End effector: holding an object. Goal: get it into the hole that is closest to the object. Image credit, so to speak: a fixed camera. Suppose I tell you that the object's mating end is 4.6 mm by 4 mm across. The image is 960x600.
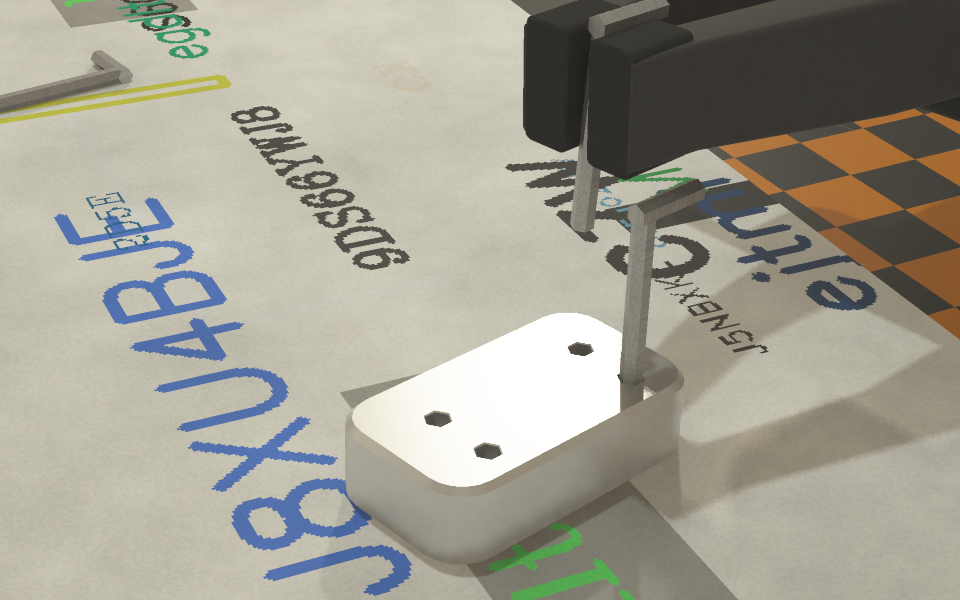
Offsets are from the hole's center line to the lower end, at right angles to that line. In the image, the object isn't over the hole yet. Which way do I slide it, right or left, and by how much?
Right, 1.3 mm
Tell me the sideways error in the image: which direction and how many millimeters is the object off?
Left, 1.3 mm
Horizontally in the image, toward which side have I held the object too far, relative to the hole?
The left.
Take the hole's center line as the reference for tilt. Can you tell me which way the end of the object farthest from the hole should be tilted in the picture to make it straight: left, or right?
Left
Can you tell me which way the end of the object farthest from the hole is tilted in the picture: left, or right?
Right
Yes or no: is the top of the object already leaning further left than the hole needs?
no
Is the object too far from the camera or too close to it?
Too close to the camera, by 1.2 mm.
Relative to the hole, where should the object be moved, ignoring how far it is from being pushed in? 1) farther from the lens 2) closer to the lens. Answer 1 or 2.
1
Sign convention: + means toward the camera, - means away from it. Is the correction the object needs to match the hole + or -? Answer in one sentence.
The correction is -.
